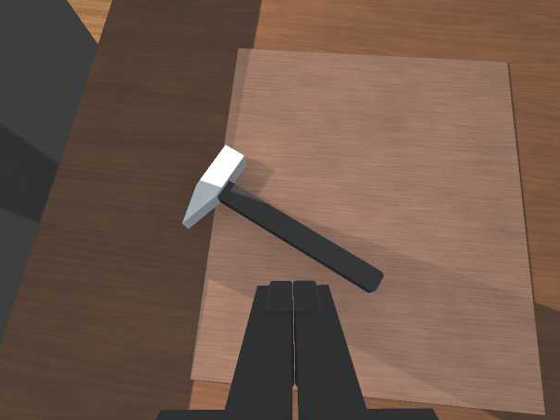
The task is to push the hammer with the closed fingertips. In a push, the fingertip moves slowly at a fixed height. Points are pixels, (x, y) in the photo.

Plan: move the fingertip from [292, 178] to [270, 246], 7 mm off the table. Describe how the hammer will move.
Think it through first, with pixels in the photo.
In the photo, it goes mostly down.
The center of mass is at [225, 188].
The push's line passes right of the center of mass.
Pushing down, right of the center of mass, turns it clockwise.
Answer: It slides, and turns clockwise by about 35° (seen from above).
